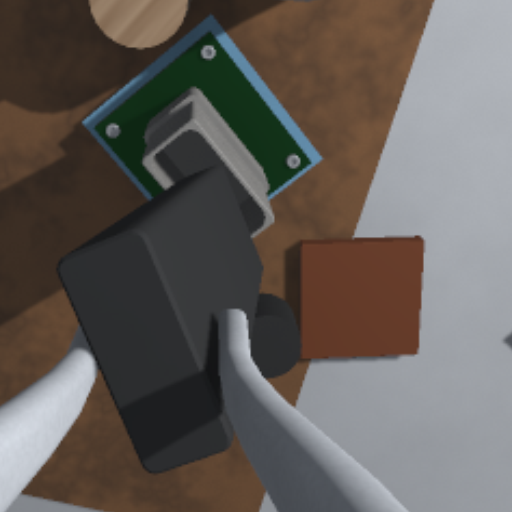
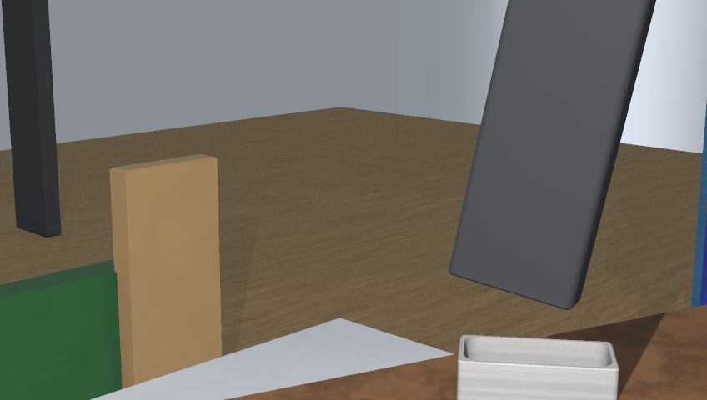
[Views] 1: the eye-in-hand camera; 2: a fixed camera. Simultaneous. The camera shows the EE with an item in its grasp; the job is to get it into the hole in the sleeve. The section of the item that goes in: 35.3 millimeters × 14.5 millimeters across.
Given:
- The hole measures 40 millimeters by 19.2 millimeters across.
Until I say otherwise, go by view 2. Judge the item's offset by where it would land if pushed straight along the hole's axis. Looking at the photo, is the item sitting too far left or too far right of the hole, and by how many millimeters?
Too far left, 7 mm
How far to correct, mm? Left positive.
-7 mm
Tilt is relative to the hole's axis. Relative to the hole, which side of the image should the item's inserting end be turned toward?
Right
